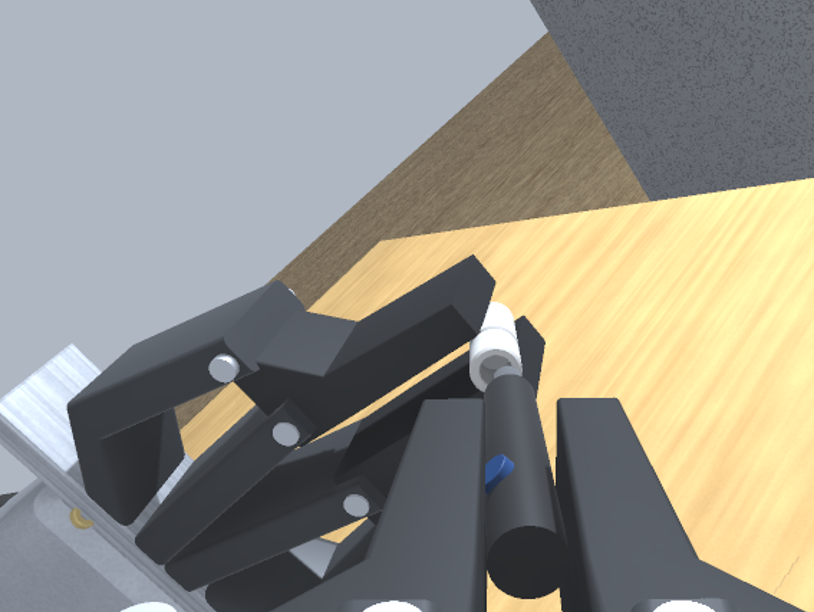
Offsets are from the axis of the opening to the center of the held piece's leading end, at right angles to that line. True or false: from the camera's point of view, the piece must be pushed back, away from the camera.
False
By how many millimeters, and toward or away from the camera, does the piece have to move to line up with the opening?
1 mm toward the camera.
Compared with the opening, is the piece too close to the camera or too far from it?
Too far
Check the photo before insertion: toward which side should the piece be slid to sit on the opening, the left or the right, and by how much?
The left, 2 mm
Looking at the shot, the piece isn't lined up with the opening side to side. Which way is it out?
Right
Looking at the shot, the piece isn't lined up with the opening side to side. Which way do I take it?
Left
